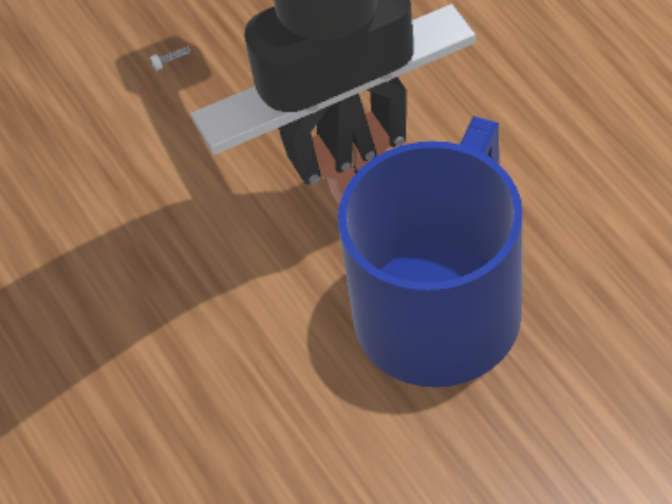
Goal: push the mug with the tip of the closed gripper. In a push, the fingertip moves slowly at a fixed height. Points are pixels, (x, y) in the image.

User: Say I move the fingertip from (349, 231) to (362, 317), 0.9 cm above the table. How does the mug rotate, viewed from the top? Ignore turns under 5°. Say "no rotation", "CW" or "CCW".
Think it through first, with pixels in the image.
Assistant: In the image, it goes mostly down.
The center of mass is at (440, 262). Projected to the push's height, it's at (442, 293).
The push's line passes left of the center of mass.
Pushing down, left of the center of mass, turns it counterclockwise.
Answer: CCW
